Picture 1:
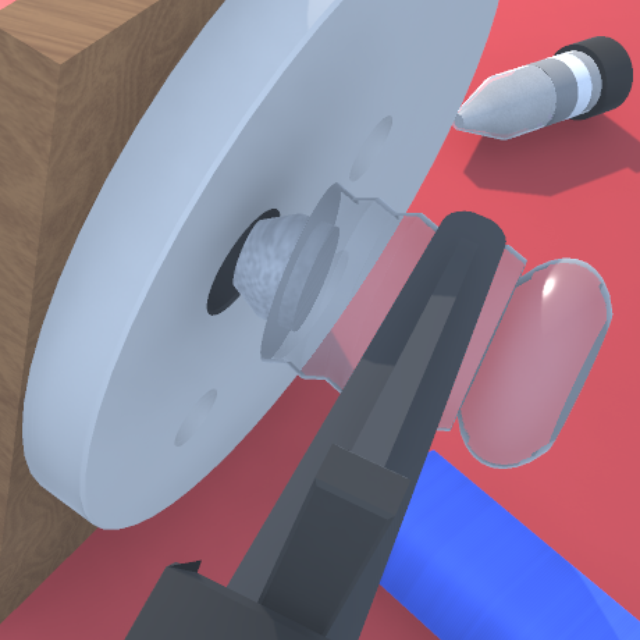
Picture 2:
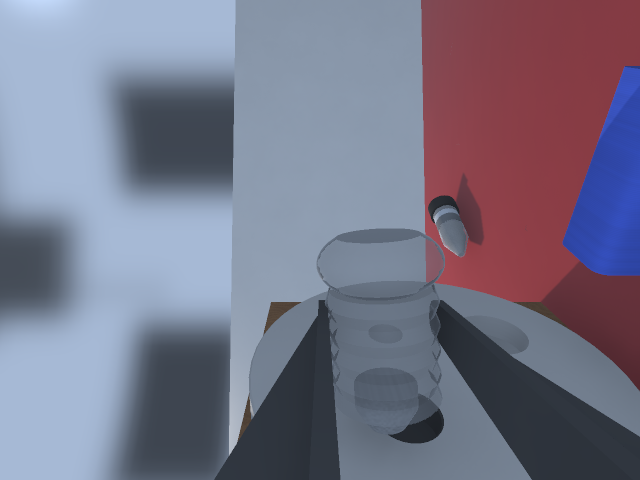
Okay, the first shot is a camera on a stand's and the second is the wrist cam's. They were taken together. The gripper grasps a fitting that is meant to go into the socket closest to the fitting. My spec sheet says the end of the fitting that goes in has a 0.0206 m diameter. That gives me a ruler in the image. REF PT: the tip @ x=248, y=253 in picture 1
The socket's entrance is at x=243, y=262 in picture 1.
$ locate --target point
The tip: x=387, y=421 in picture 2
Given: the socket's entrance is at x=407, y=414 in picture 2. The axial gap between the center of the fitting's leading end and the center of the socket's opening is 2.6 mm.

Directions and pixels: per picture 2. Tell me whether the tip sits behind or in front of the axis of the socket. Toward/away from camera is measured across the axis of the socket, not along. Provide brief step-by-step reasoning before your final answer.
Picture 2: tip at x=387, y=421, socket at x=407, y=414
Picture 1: tip at x=248, y=253, socket at x=243, y=262
Let g be the gap along the axis, d the offset away from picture 2's camera, and s the offset to the right in picture 2
s ≈ -6.7 mm
In picture 2 it looks -3.3 mm out along the axis: 0.73 g + 0.68 d + 0.02 s = -3.3
In picture 1 it looks -0.2 mm out along the axis: 0.96 g + 0.24 d + 0.14 s = -0.2
Solving: g = 2.6 mm, d = -7.5 mm
Answer: In front
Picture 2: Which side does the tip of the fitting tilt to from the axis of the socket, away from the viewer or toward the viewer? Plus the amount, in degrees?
Toward, 9°
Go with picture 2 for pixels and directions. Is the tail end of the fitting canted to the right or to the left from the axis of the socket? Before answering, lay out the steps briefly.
Tip at x=387, y=421
50 mm back along its center line: x=379, y=276
If it were straight, that would be at x=397, y=286
The difference has a component of 19.9 px to the left
At about 3.39 px/mm, that's 19.9 / 3.39 = 5.9 mm
Its tail end leans asin(5.9 / 50) = 7° that way, so its tip points to the right
Answer: Left
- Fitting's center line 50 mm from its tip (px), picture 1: x=506, y=354
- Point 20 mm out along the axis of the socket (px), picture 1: x=328, y=316
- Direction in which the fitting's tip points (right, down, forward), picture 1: [-0.87, -0.40, 0.28]
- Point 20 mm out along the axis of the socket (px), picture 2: x=412, y=367
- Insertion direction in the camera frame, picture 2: [0.00, 0.94, 0.34]
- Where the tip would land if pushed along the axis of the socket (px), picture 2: x=386, y=427
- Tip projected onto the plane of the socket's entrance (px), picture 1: x=237, y=246
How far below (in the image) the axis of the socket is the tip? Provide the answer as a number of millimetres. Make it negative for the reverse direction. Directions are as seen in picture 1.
-2.0
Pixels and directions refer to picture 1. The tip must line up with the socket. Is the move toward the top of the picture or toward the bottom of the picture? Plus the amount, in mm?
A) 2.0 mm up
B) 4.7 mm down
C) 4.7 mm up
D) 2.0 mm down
D
